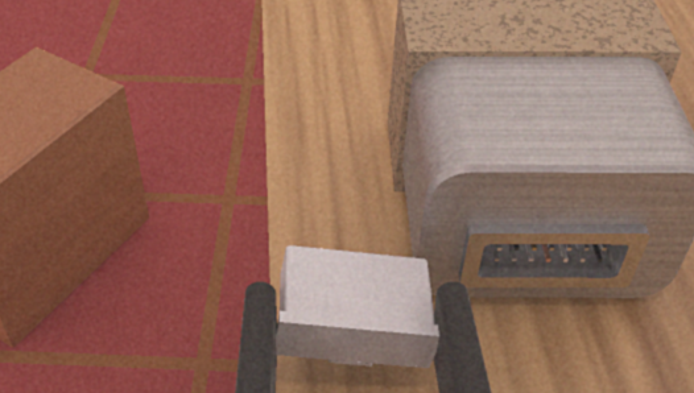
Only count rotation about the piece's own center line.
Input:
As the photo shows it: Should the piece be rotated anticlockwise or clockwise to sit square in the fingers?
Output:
Anticlockwise

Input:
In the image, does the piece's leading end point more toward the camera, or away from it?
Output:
Away

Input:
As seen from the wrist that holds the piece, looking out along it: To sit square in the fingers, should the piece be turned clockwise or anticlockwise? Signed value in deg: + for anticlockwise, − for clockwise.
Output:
9

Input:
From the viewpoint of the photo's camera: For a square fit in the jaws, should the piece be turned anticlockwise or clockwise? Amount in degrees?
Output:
9° anticlockwise
